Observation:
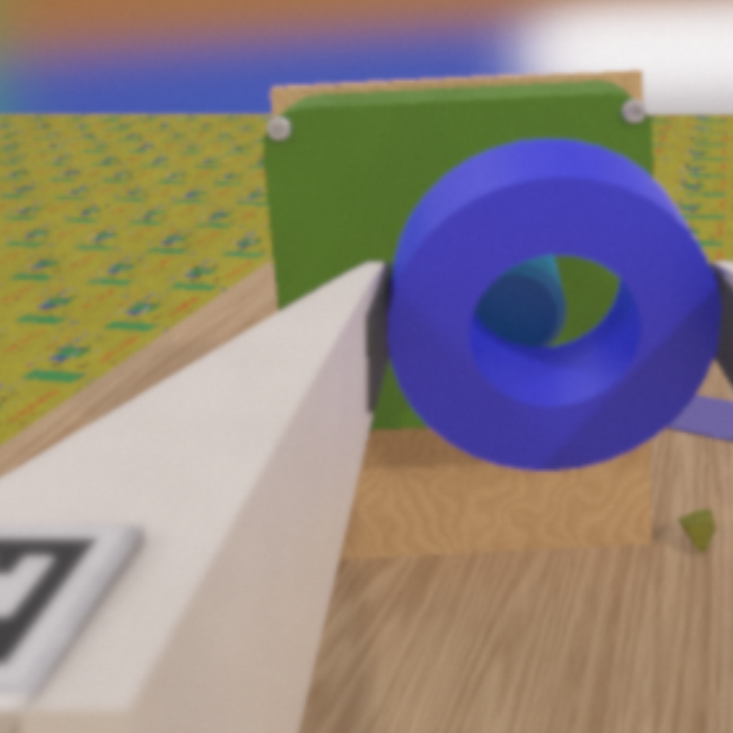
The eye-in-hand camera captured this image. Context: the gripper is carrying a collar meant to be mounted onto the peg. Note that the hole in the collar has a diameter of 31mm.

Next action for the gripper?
Tilt the collar's rear end 8° nearer to the camera, pivoting on its leading end. Shift the collar 7 mm to the left and 10 mm further from the camera. Then push it straight on.
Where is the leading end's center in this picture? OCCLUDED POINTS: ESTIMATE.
[543, 280]
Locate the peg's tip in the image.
[515, 314]
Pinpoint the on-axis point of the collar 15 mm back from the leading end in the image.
[552, 319]
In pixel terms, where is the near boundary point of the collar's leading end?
[524, 140]
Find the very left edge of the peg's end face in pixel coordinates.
[473, 320]
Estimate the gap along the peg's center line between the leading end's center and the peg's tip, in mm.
8 mm
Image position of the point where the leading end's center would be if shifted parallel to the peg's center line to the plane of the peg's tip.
[540, 266]
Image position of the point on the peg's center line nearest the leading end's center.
[516, 330]
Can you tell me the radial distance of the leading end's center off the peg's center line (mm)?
12 mm
